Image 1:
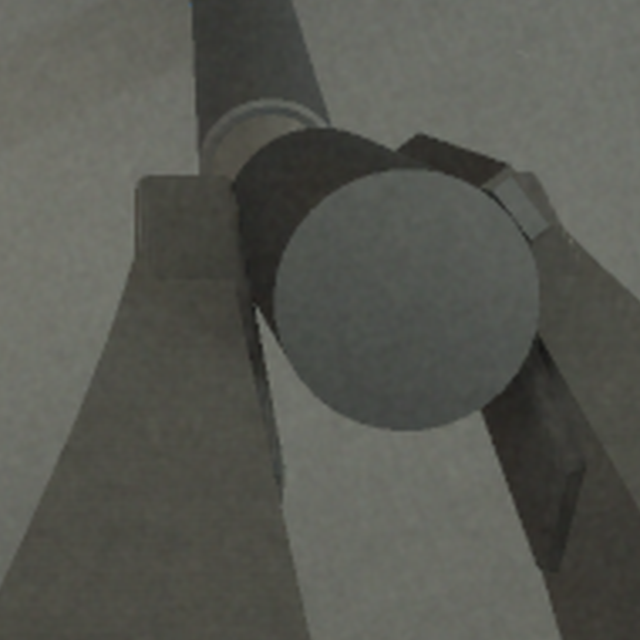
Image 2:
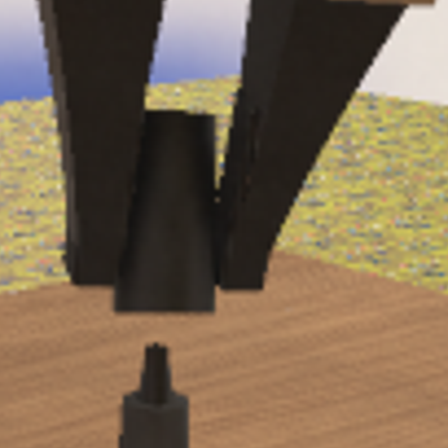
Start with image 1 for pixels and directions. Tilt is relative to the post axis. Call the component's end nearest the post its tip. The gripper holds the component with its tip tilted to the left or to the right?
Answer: The tip is tilted to the left.
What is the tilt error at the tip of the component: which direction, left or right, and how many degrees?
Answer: Left, 7°
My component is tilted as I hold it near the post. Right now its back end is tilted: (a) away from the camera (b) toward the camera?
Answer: b
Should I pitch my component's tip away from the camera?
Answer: No.
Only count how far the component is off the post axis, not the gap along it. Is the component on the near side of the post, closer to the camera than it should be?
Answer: Yes
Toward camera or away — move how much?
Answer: 5 mm away from the camera.
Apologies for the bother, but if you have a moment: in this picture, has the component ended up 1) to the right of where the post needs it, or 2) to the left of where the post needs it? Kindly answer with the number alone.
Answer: 1
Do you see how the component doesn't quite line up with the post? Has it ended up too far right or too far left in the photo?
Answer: It's ended up too far right.
